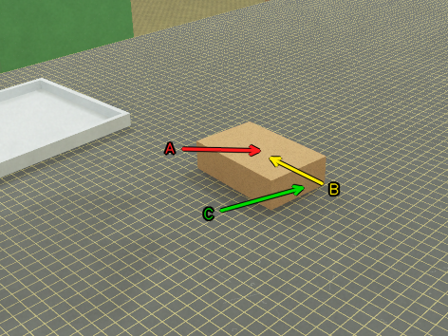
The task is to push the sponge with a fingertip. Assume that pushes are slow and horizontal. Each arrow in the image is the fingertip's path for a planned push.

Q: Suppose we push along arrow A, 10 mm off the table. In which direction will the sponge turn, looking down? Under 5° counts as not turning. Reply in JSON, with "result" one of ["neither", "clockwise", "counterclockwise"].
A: {"result": "clockwise"}
